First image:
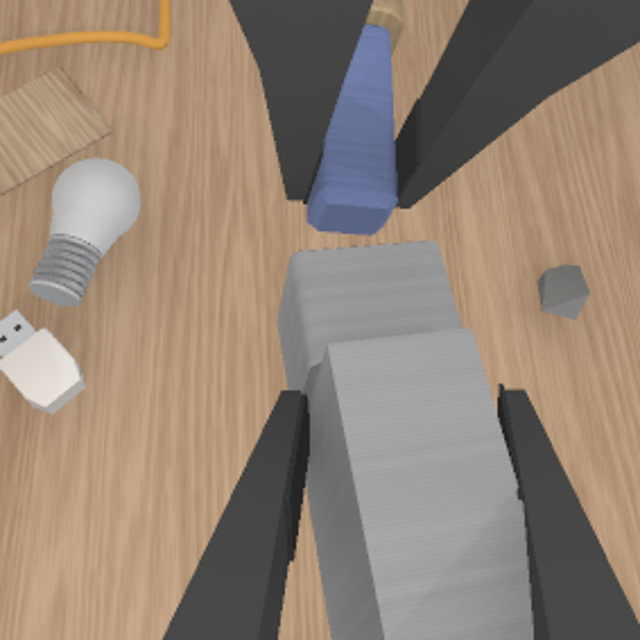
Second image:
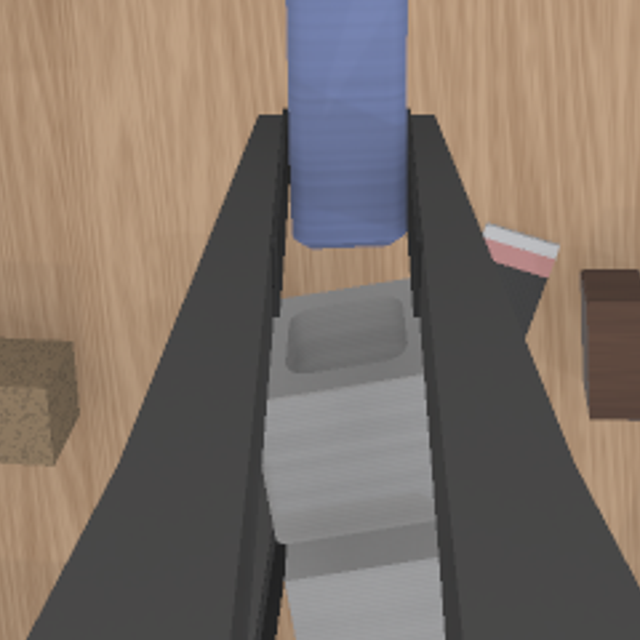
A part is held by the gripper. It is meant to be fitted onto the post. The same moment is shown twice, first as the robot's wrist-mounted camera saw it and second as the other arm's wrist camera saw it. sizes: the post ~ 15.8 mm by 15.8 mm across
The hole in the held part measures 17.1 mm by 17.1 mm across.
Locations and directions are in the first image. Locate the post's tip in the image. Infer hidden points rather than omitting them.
(351, 220)
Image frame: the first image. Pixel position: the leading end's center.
(354, 283)
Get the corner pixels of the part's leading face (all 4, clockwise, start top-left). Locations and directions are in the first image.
(290, 250), (440, 238), (408, 311), (275, 325)
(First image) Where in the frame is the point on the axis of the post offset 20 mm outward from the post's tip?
(352, 317)
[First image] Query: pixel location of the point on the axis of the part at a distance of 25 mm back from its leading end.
(383, 413)
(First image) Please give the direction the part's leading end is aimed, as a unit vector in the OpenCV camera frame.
[-0.22, -0.82, 0.53]
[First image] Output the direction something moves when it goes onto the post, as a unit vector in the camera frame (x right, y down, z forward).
[-0.04, -0.89, 0.46]
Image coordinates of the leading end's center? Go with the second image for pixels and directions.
(346, 333)
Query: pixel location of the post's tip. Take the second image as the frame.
(347, 223)
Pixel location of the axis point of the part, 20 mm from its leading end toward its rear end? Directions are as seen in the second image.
(369, 461)
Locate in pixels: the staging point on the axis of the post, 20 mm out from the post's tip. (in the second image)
(348, 344)
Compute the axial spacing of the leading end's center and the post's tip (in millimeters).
15
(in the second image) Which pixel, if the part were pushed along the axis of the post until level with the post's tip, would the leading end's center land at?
(345, 240)
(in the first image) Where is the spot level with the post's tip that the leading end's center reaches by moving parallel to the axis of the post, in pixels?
(353, 210)
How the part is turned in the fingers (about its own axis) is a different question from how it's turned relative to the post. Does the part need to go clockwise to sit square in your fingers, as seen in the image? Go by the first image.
No
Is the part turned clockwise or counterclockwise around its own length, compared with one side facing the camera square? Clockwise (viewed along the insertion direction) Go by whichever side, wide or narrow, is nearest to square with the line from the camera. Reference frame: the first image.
clockwise
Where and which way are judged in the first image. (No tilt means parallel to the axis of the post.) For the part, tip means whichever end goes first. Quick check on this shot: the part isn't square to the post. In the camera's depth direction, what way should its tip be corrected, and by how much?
Toward the camera, 6°
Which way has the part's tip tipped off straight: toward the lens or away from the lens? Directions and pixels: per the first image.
Away from the lens, by 6°.
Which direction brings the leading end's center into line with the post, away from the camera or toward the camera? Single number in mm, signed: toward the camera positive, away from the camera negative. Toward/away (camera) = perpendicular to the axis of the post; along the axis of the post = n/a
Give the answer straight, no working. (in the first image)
-4
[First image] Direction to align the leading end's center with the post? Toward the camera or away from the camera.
away
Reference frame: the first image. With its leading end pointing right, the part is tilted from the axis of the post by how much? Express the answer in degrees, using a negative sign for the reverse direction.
-10
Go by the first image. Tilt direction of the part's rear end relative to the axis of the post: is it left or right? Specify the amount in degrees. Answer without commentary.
10° right
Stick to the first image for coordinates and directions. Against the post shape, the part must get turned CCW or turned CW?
CW
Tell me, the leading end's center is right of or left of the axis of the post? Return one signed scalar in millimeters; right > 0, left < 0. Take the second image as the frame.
0
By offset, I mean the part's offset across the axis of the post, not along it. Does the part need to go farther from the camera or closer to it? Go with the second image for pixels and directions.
Farther from the camera, by 4 mm.
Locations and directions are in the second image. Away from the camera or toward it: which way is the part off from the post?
toward
